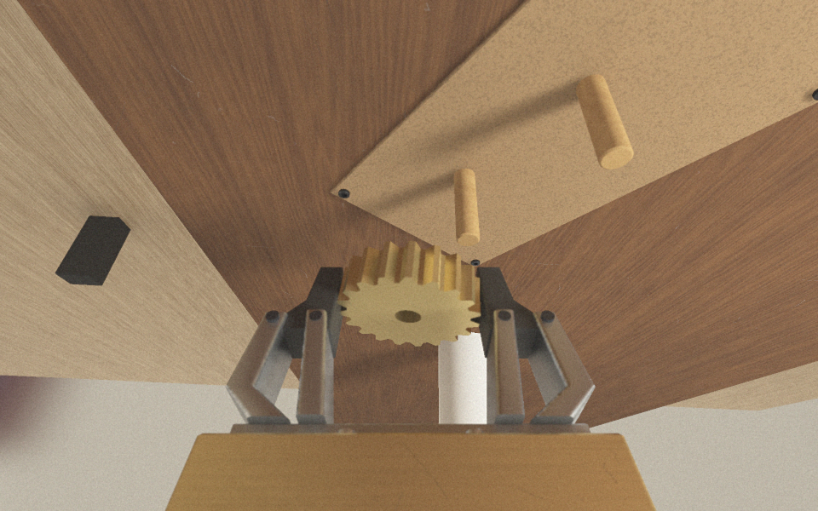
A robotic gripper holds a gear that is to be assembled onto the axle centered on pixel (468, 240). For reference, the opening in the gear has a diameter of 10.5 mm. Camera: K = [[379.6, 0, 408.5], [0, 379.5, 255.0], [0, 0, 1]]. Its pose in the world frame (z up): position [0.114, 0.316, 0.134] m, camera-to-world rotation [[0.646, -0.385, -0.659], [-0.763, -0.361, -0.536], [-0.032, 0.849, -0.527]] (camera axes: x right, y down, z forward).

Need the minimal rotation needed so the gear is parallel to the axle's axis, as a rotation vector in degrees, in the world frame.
[6, -1, 0]
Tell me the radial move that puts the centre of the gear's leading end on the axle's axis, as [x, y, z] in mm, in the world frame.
[18.4, -15.8, 0.0]
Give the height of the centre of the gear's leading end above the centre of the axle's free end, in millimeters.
19.6 mm
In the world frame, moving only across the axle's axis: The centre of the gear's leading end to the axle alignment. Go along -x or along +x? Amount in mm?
+x, 18.4 mm
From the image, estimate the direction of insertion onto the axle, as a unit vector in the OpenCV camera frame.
[0.03, -0.85, 0.53]
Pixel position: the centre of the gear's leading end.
[411, 283]
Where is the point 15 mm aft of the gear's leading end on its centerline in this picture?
[408, 315]
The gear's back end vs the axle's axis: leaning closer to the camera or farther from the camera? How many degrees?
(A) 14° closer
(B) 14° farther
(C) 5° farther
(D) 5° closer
D
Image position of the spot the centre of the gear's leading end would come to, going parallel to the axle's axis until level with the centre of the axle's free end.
[412, 244]
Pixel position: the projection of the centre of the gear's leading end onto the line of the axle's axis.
[470, 280]
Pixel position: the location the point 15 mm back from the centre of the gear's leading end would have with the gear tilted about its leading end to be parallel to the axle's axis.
[410, 316]
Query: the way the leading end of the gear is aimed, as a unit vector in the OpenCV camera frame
[0.09, -0.80, 0.59]
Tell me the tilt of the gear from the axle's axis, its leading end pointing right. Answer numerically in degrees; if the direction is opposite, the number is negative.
3
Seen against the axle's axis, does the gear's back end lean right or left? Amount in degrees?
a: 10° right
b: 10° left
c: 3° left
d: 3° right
c
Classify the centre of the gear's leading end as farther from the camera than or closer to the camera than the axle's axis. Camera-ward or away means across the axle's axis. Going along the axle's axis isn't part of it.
farther
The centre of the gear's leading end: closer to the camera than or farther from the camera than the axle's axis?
farther
